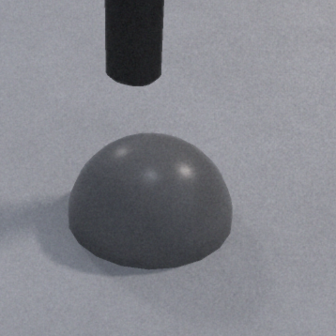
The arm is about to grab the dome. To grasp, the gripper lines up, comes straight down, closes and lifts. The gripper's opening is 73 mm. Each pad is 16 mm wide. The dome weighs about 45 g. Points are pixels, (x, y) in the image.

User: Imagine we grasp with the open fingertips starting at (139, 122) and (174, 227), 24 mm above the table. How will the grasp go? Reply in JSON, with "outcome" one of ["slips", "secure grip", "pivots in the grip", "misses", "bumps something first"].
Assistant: {"outcome": "slips"}
